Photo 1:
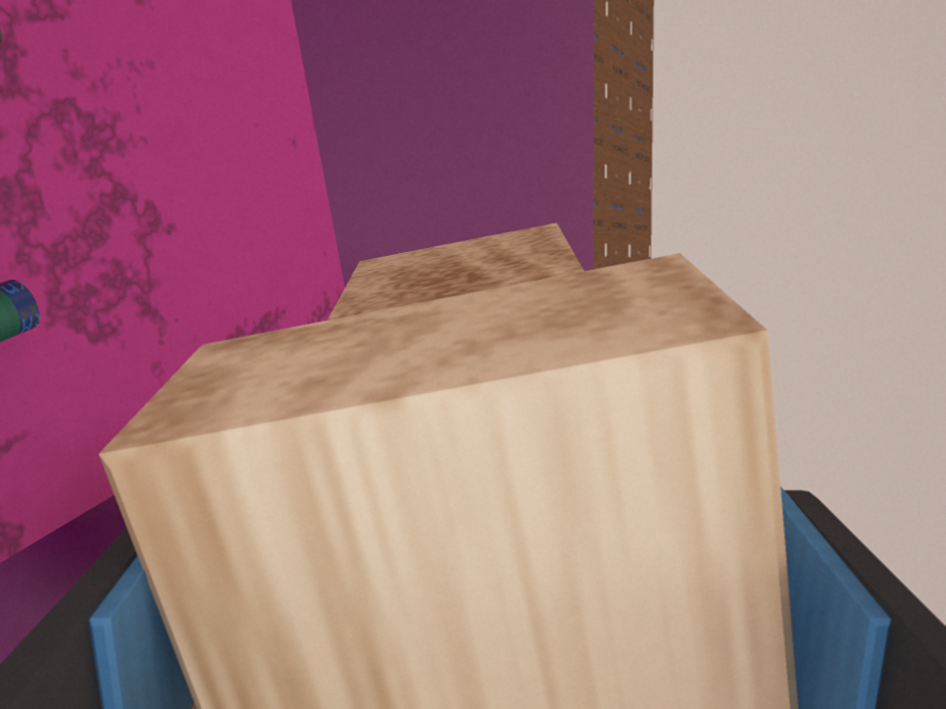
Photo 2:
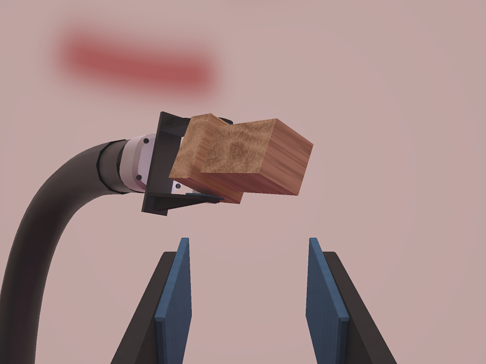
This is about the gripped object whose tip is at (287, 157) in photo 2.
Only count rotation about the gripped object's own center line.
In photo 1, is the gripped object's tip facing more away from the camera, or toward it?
Away
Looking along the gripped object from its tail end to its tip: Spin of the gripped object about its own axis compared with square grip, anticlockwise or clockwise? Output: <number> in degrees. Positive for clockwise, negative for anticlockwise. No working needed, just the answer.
-11
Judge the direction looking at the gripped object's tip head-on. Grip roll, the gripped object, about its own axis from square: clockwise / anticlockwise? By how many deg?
Clockwise, 11°
